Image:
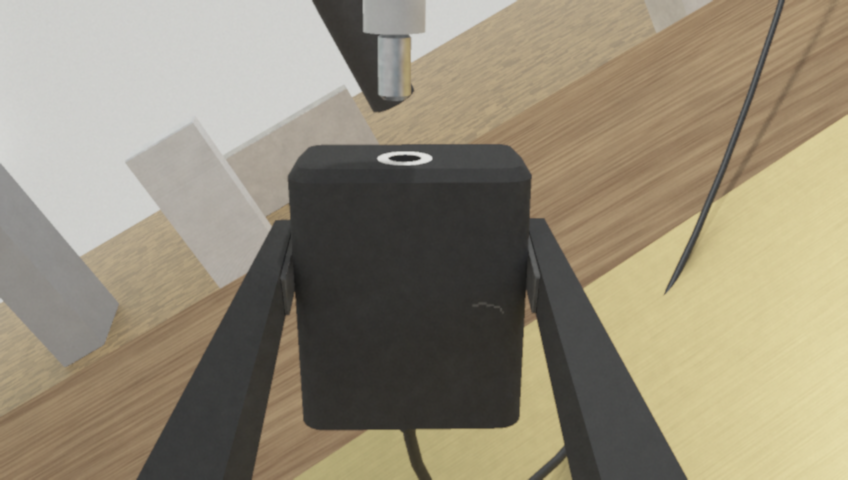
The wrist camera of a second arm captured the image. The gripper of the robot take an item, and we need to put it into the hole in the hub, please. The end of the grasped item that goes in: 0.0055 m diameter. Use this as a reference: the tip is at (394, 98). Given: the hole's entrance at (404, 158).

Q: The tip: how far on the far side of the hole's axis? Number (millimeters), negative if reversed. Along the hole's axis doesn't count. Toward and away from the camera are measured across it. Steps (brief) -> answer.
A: Tip at (394, 98), hole at (404, 158)
Gap along the axis ≈ 10.7 mm
Pushed straight in, it lands at (395, 160)
Its miss has a component of 1.9 px to the near side
Scale that way ≈ 1.38 px/mm
Offset = 1.9 / 1.38 = 1.4 mm
=> -1.4
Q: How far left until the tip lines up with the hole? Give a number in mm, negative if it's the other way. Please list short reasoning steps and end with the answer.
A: Tip at (394, 98), hole at (404, 158)
Gap along the axis ≈ 10.7 mm
Pushed straight in, it lands at (395, 160)
Its miss has a component of 9.3 px left
Scale that way ≈ 5.71 px/mm
Offset = 9.3 / 5.71 = 1.6 mm
=> -1.6
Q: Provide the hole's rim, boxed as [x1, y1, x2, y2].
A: [388, 154, 421, 162]
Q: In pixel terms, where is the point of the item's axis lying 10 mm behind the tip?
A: (394, 37)
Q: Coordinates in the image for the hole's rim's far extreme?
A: (404, 154)
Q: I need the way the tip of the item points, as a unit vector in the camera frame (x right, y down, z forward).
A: [-0.01, 0.94, 0.35]
